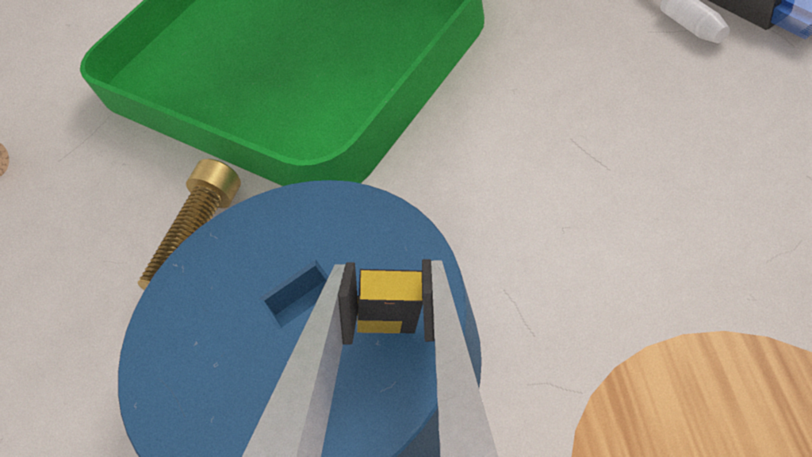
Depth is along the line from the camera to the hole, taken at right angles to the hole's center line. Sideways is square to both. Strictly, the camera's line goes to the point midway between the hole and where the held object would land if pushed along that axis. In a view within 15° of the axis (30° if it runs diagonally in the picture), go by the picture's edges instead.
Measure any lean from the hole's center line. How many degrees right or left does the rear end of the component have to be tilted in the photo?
12° left.
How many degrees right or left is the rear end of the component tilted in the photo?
12° right.
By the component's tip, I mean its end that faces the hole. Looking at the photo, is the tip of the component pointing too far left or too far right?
It's pointing too far left.
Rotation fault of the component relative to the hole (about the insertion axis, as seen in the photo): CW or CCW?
CW
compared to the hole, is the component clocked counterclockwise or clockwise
clockwise
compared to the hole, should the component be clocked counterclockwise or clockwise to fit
counterclockwise
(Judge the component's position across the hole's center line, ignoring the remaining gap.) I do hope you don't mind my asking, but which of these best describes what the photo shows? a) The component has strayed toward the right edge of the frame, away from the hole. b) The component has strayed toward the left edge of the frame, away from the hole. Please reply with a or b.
a
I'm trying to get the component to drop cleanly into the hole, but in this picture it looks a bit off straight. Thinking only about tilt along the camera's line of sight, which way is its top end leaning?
Toward the camera
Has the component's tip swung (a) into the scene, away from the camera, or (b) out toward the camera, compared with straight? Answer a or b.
a
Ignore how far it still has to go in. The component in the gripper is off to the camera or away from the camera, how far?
To the camera, 25.1 mm.
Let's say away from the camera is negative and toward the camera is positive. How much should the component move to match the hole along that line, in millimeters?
-25.1 mm
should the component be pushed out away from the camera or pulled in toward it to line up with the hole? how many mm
pushed out away from the camera, 25.1 mm
